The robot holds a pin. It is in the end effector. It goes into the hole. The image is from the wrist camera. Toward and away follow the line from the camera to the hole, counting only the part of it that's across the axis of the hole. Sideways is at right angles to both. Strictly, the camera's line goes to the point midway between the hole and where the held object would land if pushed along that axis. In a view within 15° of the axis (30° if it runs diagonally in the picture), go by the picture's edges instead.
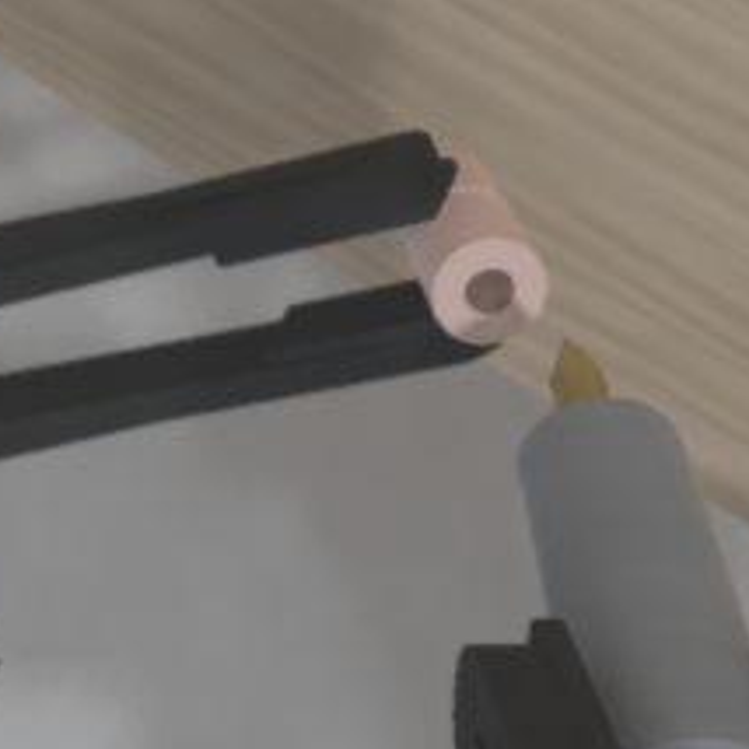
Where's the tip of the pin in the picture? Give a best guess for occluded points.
(566, 341)
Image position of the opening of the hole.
(490, 293)
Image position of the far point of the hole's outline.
(501, 312)
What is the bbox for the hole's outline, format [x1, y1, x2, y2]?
[465, 270, 515, 315]
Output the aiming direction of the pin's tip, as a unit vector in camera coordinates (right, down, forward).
[0.12, -0.52, 0.85]
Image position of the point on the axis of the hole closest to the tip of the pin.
(555, 415)
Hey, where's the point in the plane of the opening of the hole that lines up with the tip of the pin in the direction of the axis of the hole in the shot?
(499, 227)
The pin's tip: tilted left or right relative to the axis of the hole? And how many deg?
7° right
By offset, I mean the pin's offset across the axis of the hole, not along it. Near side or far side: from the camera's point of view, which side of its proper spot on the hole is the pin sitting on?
Near side
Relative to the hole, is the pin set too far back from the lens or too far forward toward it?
Too far forward toward the lens, 6.4 mm.
